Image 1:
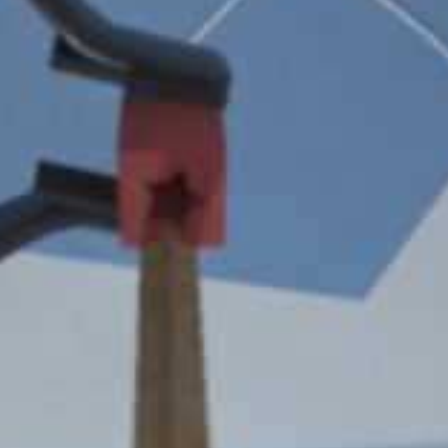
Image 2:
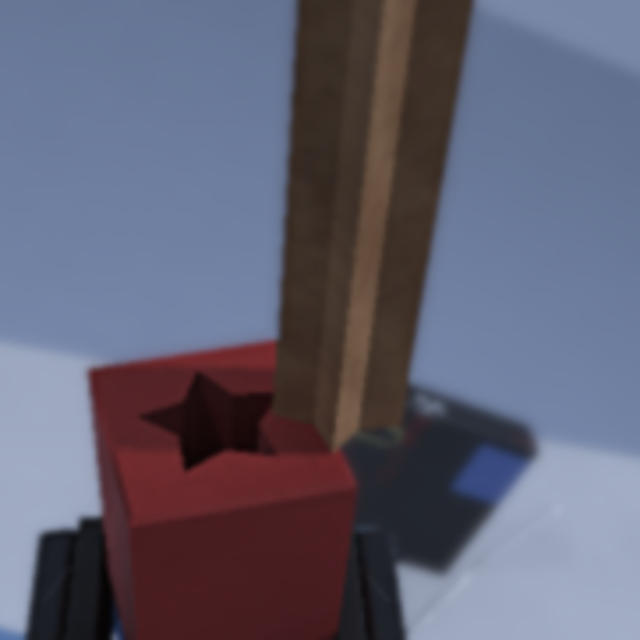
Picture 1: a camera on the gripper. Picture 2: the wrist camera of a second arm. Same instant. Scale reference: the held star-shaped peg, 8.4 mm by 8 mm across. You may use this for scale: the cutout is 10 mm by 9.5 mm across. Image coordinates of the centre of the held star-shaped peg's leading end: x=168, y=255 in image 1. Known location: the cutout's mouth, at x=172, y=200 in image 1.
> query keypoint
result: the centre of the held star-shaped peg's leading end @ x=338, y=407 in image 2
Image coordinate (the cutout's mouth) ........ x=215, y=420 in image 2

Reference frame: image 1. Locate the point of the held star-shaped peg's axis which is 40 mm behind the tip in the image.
x=170, y=412
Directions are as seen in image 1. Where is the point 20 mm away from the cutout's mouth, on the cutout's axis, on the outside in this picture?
x=173, y=266
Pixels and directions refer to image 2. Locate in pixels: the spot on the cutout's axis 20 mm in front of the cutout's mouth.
x=217, y=134
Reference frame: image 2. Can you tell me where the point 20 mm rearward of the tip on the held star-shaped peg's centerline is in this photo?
x=371, y=120
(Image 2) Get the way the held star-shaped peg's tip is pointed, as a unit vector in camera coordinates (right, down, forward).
[0.00, 0.63, 0.78]
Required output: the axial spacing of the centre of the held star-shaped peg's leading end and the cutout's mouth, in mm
0.1 mm
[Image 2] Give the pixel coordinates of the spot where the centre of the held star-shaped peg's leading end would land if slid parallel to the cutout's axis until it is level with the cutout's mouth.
x=338, y=408
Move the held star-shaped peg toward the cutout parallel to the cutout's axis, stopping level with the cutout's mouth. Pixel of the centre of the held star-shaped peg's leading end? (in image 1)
x=168, y=255
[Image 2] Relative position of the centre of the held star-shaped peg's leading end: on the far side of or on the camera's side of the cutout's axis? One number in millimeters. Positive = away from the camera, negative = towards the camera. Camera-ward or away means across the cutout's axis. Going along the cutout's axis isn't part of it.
+1.9
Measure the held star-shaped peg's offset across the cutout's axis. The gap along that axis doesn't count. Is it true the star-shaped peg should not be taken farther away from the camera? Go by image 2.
Yes
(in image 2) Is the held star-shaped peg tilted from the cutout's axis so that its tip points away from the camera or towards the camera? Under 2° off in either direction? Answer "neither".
neither
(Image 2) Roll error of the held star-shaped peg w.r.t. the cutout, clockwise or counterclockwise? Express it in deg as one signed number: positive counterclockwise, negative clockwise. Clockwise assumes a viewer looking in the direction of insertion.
+14
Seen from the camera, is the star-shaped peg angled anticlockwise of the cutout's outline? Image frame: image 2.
Yes
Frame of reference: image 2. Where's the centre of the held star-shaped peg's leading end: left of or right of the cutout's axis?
right
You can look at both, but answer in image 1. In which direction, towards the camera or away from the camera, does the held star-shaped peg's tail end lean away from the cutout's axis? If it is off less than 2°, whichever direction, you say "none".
none
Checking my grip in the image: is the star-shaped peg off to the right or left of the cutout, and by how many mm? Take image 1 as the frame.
Left, 0.7 mm
